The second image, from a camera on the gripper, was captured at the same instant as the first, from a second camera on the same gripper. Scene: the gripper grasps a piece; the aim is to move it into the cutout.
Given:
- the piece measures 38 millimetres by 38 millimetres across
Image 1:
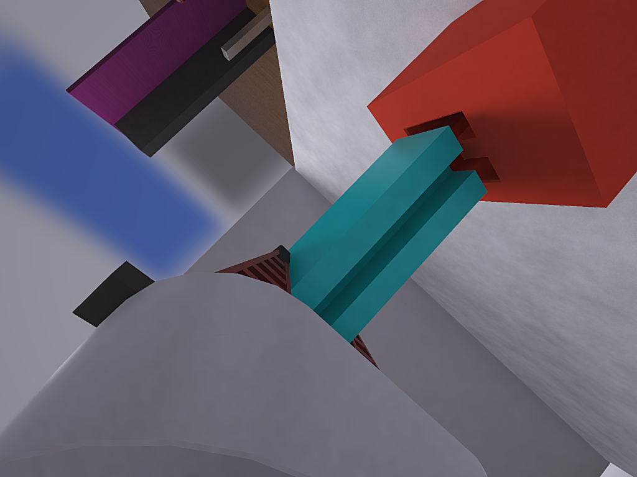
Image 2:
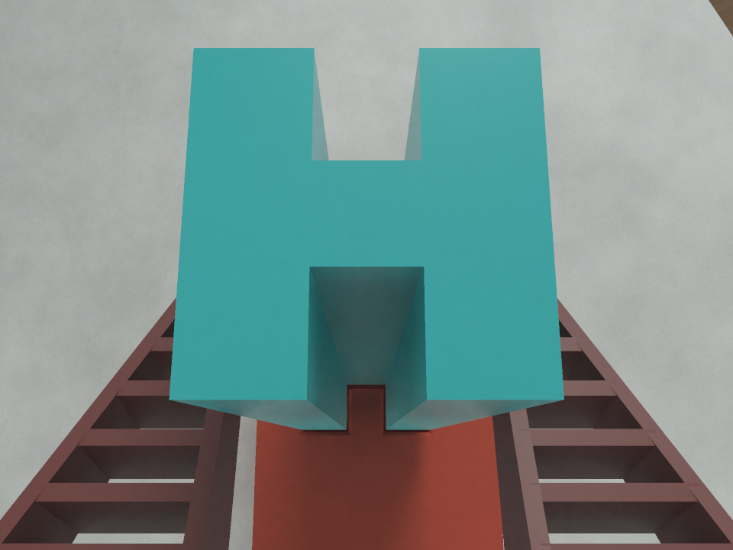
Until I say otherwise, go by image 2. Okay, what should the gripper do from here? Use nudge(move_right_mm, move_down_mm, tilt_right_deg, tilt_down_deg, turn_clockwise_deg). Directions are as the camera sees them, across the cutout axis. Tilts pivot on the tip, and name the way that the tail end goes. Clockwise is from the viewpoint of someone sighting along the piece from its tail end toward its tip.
nudge(0.0, 0.2, 0, 0, 0)
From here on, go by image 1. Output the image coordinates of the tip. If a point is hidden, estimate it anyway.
[438, 163]
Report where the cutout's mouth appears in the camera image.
[448, 153]
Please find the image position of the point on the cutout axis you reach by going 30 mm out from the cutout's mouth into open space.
[409, 194]
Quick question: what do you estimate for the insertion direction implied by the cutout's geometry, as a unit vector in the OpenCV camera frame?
[0.69, -0.72, 0.10]
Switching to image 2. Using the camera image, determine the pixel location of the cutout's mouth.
[366, 368]
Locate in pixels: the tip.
[366, 365]
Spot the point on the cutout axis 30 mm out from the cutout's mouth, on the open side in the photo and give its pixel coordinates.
[366, 356]
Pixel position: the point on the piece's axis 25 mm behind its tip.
[366, 354]
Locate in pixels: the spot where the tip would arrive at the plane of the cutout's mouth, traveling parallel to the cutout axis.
[366, 368]
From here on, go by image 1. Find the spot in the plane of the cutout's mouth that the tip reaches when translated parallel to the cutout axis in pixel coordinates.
[448, 153]
